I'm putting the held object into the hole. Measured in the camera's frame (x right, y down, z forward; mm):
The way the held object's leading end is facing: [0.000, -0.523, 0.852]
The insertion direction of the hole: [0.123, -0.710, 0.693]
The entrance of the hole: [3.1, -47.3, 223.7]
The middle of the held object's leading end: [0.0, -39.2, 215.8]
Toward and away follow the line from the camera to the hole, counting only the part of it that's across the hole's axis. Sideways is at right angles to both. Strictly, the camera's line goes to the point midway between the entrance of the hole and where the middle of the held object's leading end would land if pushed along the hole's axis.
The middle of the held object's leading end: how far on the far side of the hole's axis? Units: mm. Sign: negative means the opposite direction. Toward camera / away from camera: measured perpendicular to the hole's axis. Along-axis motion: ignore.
0.3

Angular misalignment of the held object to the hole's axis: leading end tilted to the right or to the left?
left

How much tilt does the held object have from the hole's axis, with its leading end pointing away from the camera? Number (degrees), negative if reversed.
15.2

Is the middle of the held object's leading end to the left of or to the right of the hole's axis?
left
